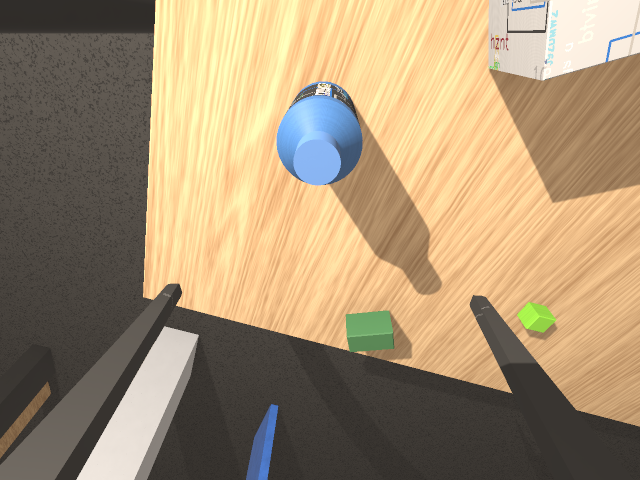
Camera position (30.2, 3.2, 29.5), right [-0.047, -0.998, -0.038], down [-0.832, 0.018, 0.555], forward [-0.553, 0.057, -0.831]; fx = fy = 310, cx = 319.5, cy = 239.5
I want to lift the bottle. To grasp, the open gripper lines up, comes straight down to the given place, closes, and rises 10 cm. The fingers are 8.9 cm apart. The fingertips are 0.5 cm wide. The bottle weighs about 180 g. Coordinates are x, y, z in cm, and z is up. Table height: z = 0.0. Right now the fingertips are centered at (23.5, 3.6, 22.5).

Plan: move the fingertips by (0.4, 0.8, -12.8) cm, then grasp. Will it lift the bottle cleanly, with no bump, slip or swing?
Yes

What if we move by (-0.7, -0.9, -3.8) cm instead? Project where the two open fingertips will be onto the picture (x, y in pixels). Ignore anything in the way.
(243, 239) and (455, 247)

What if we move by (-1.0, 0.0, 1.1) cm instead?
(176, 337) and (476, 350)
